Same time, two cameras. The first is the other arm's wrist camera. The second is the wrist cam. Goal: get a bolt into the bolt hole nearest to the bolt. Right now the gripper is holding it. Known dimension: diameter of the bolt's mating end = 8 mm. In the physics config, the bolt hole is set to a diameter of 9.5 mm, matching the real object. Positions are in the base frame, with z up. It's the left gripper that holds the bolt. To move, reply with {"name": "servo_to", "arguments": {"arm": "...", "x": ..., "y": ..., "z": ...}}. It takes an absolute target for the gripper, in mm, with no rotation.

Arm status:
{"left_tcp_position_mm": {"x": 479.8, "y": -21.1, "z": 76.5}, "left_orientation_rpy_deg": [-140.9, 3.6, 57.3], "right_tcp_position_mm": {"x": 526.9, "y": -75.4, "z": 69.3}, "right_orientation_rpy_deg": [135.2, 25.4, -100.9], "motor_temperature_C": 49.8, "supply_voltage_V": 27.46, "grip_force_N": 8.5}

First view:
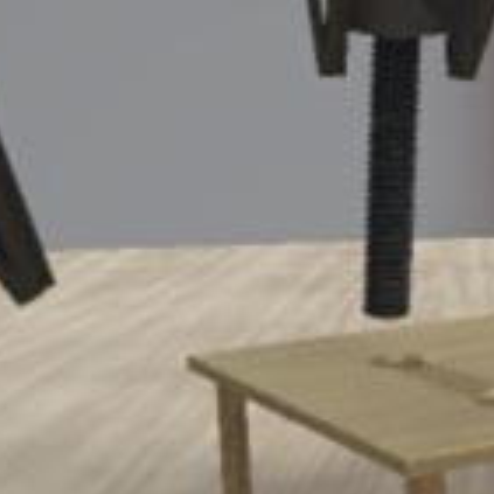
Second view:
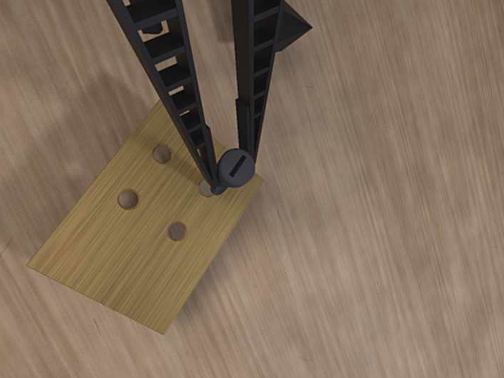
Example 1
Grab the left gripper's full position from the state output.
{"x": 479.8, "y": -21.1, "z": 76.5}
